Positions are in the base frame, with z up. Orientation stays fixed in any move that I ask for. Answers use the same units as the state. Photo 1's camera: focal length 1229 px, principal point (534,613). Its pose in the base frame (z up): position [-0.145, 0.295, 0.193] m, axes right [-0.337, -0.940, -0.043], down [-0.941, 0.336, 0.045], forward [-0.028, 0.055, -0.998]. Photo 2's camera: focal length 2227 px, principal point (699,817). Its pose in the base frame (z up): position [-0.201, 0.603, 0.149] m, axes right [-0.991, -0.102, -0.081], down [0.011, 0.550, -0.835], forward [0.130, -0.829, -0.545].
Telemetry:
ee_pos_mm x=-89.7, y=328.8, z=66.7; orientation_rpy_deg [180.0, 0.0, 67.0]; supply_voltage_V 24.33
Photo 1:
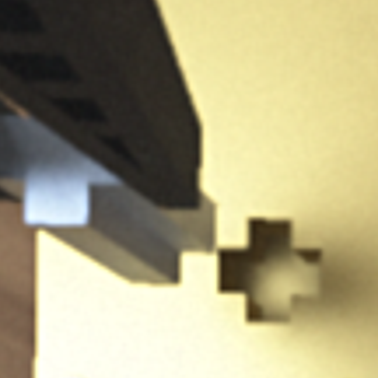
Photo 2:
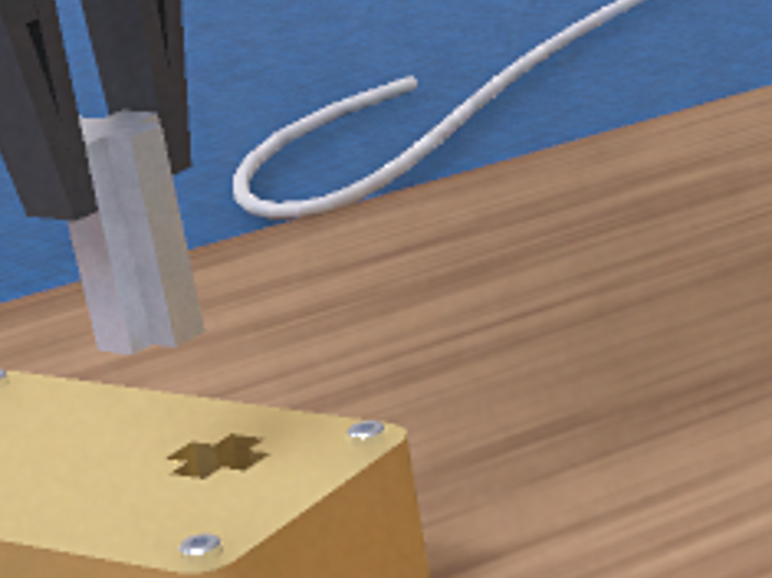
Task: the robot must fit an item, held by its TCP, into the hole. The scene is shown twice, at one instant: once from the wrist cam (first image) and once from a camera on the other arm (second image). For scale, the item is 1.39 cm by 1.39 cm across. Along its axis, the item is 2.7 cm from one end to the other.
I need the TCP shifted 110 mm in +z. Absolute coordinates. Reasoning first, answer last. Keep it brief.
Now at x=-89.7, y=328.8, z=66.7
Move by x=0.0, y=0.0, z=110.0
x: -89.7 + 0.0 = -89.7
y: 328.8 + 0.0 = 328.8
z: 66.7 + 110.0 = 176.7
Answer: x=-89.7, y=328.8, z=176.7

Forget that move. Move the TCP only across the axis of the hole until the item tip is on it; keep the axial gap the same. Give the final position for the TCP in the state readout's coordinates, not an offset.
x=-92.7, y=321.7, z=66.7
